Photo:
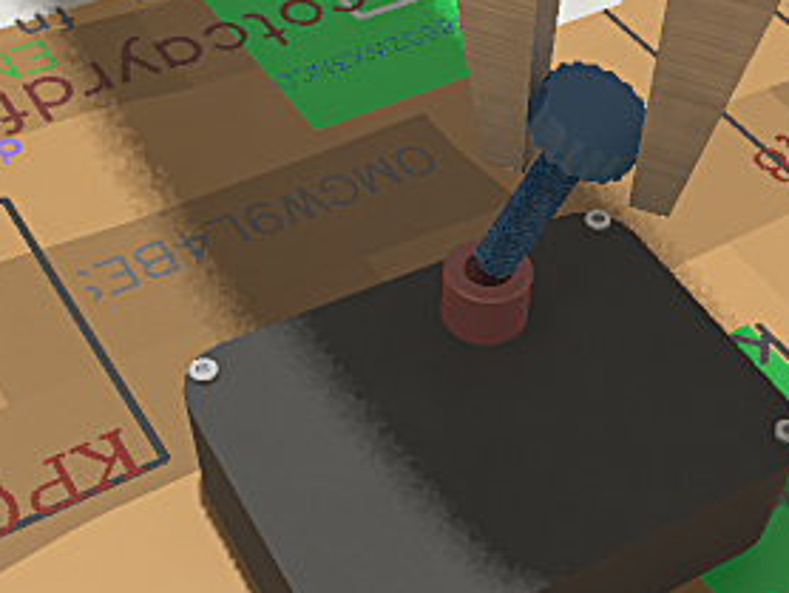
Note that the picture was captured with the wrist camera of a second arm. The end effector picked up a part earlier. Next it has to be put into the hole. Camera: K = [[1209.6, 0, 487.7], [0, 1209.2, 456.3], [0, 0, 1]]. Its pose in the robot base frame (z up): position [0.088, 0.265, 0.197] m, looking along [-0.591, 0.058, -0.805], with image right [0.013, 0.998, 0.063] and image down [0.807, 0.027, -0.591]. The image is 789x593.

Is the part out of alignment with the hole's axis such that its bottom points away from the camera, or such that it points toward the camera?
Away

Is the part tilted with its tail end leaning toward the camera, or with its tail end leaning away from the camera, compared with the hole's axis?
Toward

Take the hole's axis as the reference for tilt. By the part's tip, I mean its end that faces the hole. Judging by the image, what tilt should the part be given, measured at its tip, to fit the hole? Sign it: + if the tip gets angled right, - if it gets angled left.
20°

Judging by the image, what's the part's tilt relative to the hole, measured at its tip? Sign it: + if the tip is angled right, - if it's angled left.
-20°

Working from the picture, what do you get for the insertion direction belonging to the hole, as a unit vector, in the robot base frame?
[0.00, 0.00, -1.00]

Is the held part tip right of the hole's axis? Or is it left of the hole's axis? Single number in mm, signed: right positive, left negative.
1.1

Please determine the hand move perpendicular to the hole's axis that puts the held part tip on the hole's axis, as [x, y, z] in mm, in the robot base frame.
[-0.4, -1.0, 0.0]
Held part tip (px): (495, 260)
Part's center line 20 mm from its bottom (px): (543, 190)
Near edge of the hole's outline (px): (486, 286)
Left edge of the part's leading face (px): (475, 253)
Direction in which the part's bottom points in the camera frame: [-0.40, 0.46, 0.80]
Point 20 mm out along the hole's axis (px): (495, 184)
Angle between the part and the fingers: 21 degrees
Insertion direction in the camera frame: [-0.06, 0.59, 0.80]
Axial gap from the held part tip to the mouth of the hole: 2.5 mm
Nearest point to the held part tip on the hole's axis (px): (489, 258)
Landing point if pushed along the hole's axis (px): (494, 270)
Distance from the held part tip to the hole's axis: 1.1 mm
